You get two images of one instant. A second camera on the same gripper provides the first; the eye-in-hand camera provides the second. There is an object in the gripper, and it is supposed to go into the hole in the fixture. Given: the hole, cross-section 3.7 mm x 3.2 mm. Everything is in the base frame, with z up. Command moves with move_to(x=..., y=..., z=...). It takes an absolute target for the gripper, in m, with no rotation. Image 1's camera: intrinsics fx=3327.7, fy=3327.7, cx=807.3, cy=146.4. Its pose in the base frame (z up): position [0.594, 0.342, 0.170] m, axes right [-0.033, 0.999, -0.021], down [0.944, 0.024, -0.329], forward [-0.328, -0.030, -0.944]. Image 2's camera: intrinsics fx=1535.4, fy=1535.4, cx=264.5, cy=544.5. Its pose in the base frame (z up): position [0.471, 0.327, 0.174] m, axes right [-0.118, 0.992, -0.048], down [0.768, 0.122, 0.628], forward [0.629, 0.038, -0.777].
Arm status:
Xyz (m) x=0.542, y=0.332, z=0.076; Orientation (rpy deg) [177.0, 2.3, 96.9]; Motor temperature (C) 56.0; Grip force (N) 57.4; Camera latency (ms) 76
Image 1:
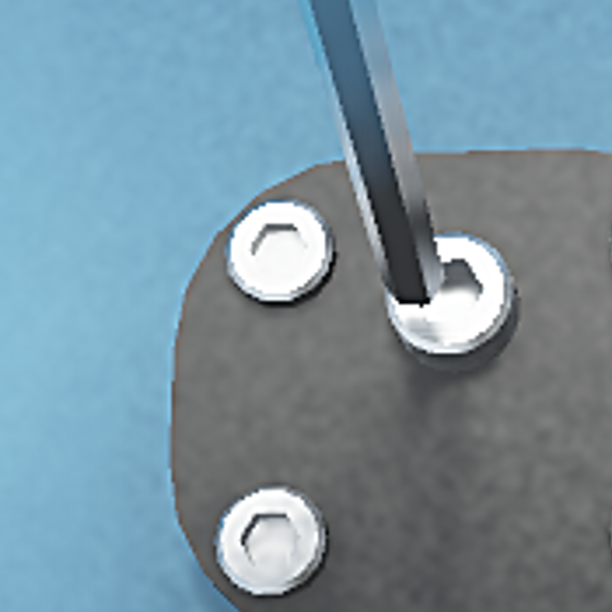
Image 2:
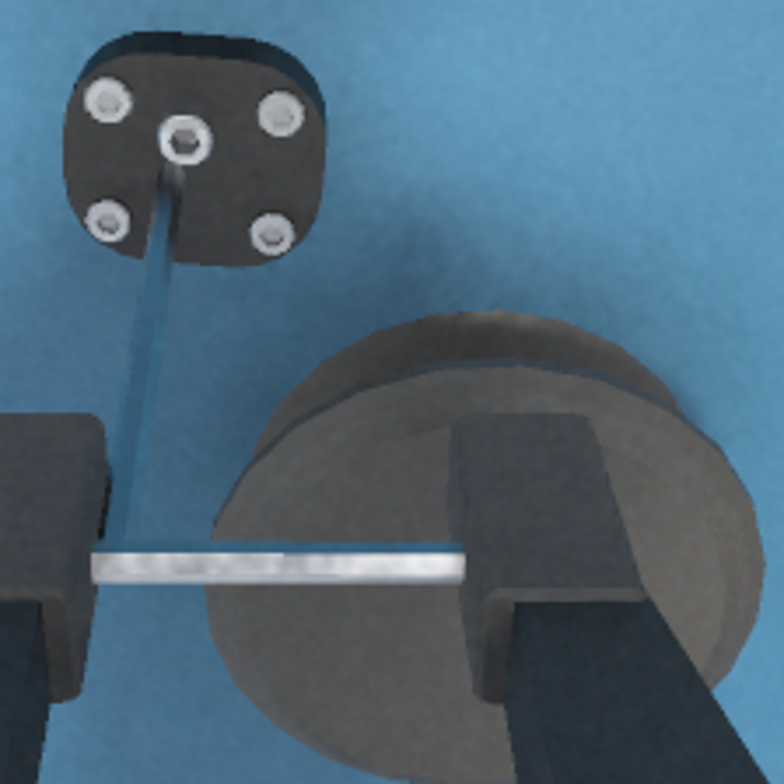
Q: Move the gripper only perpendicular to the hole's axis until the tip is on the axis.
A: move_to(x=0.541, y=0.333, z=0.076)

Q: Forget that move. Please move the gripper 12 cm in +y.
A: move_to(x=0.542, y=0.452, z=0.076)
